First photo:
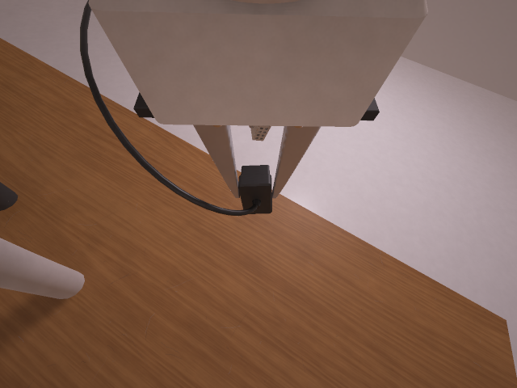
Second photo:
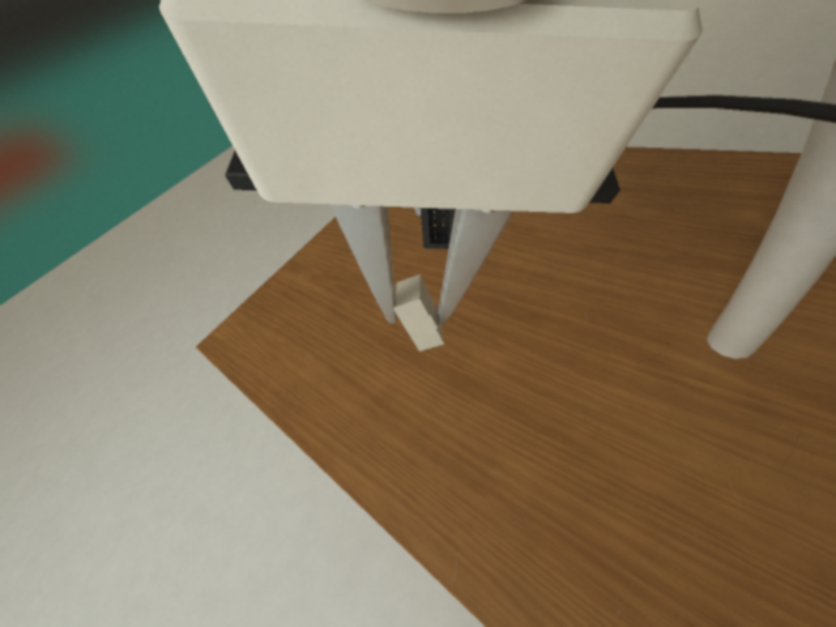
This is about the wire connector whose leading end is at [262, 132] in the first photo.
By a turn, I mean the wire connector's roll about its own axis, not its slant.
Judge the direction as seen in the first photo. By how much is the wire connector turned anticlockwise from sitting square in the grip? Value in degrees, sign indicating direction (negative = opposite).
-25.5
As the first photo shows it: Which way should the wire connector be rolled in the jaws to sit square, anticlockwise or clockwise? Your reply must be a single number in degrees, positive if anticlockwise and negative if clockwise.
25.5
